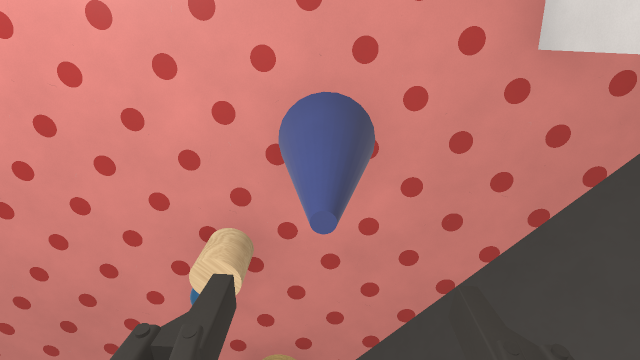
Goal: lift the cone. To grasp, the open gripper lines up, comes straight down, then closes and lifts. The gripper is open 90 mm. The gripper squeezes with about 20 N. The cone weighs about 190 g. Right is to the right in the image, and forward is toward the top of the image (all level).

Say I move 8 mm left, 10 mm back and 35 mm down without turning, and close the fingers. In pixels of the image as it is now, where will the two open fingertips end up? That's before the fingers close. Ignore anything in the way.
[241, 257] and [410, 265]

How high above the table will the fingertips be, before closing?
100 mm

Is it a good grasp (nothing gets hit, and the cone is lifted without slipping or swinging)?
No

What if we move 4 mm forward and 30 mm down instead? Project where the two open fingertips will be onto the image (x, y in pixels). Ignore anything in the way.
[251, 241] and [431, 249]

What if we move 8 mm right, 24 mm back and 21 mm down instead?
[266, 297] and [444, 306]
